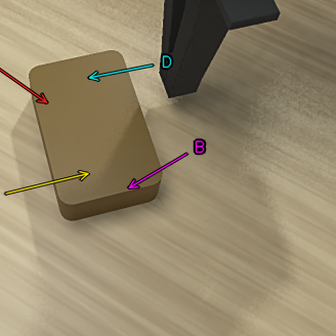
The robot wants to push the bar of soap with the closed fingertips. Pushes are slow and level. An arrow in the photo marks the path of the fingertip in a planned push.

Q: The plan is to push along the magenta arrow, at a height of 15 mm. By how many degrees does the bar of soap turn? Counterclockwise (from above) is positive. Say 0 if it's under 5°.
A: -25
